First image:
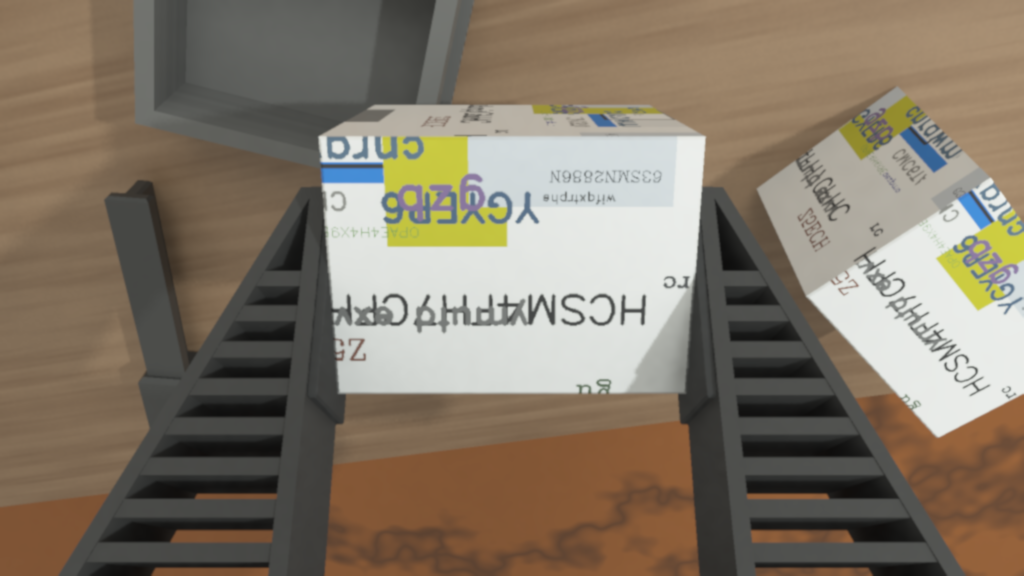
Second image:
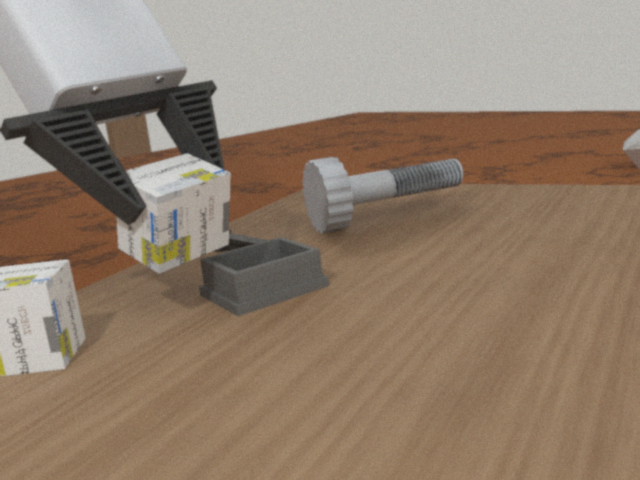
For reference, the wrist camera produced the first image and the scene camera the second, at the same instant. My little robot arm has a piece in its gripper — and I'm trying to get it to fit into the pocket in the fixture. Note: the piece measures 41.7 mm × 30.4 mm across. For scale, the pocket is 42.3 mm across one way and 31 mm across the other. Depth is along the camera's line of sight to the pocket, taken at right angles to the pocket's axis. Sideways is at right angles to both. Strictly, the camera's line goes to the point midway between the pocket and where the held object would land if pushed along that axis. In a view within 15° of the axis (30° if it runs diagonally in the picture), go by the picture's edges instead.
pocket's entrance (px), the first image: (288, 54)
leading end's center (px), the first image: (512, 202)
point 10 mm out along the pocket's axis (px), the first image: (270, 75)
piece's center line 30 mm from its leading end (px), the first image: (512, 253)
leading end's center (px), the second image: (174, 246)
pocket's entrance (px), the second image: (259, 254)
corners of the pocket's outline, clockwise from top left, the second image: (208, 258), (278, 239), (311, 249), (236, 271)
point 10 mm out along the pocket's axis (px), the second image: (257, 235)
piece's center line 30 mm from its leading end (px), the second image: (173, 189)
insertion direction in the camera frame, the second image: [0.10, 0.96, 0.27]
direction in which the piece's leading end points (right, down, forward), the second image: [-0.09, 0.88, 0.47]
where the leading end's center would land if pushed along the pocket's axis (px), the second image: (178, 270)
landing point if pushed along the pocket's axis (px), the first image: (515, 169)
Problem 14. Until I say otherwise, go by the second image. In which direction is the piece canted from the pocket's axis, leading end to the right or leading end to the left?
left
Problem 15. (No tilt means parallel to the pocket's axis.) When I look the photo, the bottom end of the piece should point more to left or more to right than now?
right
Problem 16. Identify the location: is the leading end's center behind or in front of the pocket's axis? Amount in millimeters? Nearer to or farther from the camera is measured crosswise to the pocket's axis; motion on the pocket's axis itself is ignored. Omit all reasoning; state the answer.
in front, 7.3 mm
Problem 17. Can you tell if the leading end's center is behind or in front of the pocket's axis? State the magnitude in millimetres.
in front, 7.3 mm
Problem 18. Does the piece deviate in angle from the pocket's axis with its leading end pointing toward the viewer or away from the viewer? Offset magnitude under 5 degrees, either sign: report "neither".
away
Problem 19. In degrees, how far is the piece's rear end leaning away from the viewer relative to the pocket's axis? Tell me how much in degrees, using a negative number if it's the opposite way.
-14
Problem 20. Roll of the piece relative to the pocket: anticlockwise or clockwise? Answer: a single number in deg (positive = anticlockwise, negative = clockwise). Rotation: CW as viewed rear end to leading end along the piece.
15
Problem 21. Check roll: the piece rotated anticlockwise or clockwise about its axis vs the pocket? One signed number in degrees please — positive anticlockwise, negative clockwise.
15
